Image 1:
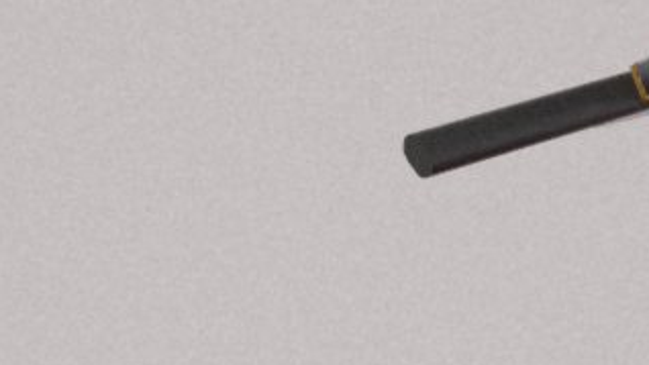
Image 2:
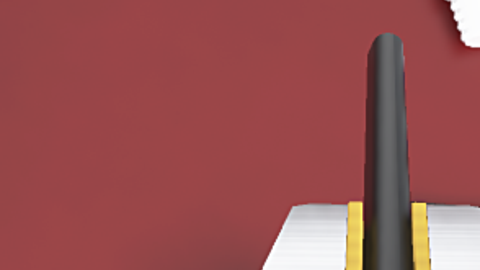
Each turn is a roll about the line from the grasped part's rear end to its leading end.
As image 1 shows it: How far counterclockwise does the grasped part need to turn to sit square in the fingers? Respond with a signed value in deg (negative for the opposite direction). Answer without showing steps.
-22
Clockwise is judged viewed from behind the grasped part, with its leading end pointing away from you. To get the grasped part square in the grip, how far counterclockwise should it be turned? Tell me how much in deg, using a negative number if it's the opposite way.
22
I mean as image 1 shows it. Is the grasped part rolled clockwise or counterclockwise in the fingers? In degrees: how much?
22° counterclockwise
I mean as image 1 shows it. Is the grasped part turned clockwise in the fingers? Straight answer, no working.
no
